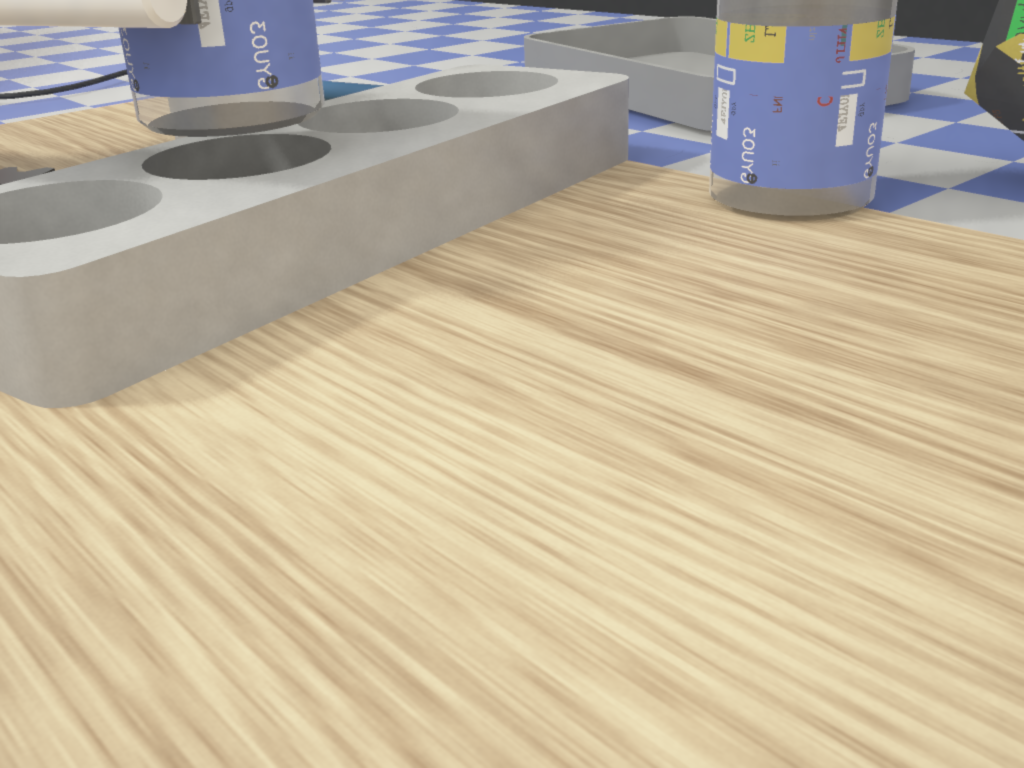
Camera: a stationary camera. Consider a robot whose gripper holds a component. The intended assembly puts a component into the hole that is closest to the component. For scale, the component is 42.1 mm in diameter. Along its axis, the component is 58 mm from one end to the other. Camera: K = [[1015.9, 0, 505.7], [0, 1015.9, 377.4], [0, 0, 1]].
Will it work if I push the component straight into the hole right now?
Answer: Yes. It's lined up and straight, so push it straight in.
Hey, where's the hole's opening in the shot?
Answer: [238, 155]
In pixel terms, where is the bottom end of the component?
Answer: [233, 117]
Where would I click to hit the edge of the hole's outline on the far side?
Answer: [235, 136]
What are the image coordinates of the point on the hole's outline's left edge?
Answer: [141, 165]
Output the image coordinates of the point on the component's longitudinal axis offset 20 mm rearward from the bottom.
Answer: [219, 26]
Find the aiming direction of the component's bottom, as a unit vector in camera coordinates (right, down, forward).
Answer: [0.04, 0.90, 0.44]
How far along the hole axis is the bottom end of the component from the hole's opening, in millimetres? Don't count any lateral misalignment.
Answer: 8.5 mm
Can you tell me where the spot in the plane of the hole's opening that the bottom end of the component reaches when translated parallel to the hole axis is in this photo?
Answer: [239, 154]
